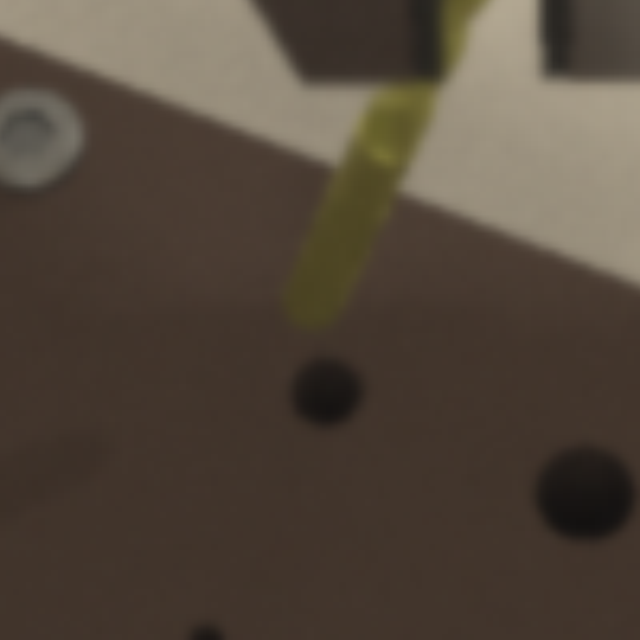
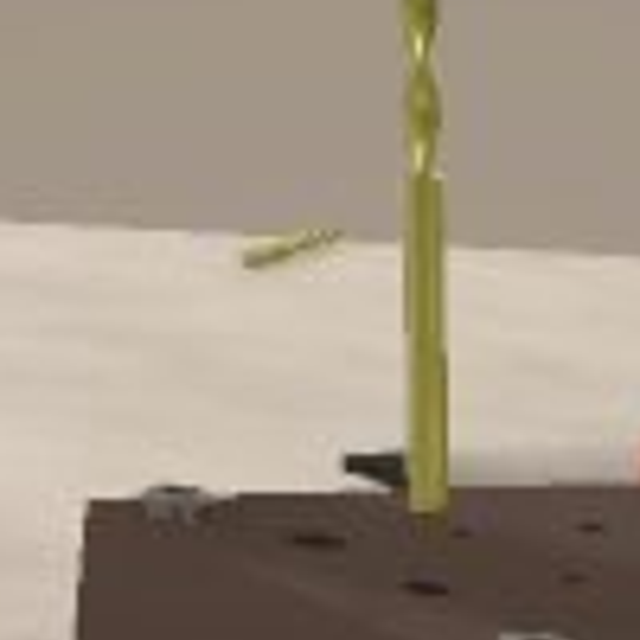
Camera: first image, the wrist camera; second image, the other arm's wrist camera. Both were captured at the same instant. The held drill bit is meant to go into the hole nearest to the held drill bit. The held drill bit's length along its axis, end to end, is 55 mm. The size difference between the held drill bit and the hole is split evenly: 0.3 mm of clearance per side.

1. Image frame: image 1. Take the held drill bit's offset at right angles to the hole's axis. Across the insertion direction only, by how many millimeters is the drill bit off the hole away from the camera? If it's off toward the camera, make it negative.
+2.4 mm
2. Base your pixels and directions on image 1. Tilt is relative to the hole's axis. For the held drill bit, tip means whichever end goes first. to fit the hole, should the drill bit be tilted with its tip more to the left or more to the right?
right
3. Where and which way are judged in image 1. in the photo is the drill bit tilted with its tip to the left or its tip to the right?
left
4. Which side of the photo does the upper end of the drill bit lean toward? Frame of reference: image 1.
The right.
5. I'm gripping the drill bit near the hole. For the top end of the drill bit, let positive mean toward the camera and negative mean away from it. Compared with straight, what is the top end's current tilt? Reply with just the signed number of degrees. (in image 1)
5
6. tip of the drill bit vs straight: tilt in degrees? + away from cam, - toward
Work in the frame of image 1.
+5°
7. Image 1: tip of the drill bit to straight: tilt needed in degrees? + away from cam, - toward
-5°
